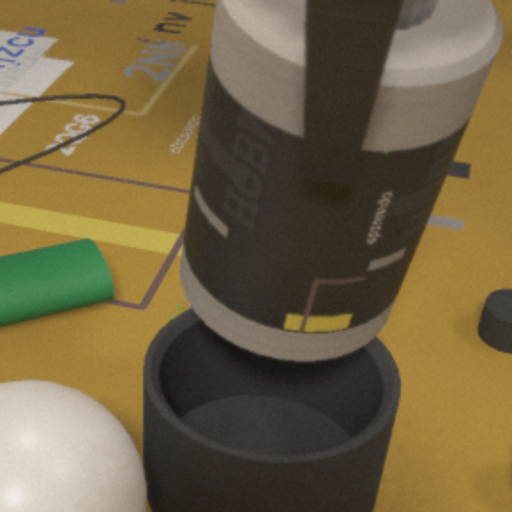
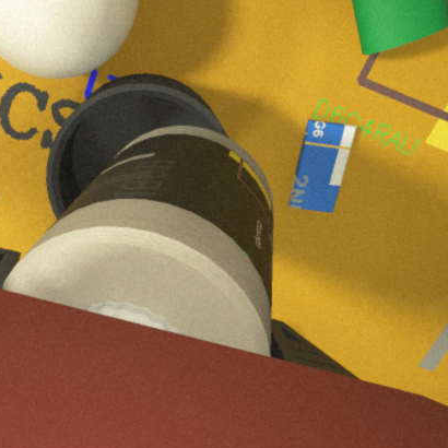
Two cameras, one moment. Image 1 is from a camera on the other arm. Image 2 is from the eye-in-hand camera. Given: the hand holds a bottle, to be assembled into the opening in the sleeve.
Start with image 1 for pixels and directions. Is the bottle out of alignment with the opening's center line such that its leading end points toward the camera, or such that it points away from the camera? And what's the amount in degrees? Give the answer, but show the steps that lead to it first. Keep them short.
Leading end at (285, 283)
20 mm back along its center line: (301, 223)
If it were straight, that would be at (293, 213)
The difference has a component of 7.6 px toward the camera
At about 2.2 px/mm, that's 7.6 / 2.2 = 3.5 mm
Its rear end leans asin(3.5 / 20) = 10° that way, so its leading end points away from the camera
Answer: 10° away

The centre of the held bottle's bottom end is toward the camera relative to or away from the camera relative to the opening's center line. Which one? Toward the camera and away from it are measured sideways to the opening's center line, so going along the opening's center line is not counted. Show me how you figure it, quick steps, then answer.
Image 1: leading end at (285, 283), opening at (271, 369)
Image 2: leading end at (184, 210), opening at (141, 183)
Let g be the gap along the axis, d the offset away from image 1's camera, and s the offset to the right in image 1
s ≈ 1.0 mm
In image 1 it looks 21.7 mm out along the axis: 0.77 g + 0.64 d = 21.7
In image 2 it looks 14.1 mm across the axis (right is positive): 0.99 d - 0.11 s = 14.1
Solving: g = 16.3 mm, d = 14.4 mm
Answer: away

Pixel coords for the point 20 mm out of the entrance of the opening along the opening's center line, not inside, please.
(278, 304)

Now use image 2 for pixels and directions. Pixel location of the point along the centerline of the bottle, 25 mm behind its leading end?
(170, 245)

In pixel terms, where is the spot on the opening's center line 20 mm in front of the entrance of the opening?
(139, 201)

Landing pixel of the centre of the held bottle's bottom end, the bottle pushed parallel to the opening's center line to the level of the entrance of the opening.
(182, 195)

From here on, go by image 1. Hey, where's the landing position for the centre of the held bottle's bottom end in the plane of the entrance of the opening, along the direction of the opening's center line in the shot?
(279, 335)

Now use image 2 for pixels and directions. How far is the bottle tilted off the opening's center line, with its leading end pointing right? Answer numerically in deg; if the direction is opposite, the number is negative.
+11

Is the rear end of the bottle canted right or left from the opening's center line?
left

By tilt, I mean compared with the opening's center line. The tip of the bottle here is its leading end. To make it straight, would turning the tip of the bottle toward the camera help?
No

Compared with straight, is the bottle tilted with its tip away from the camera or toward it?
It's tilted with its tip toward the camera.
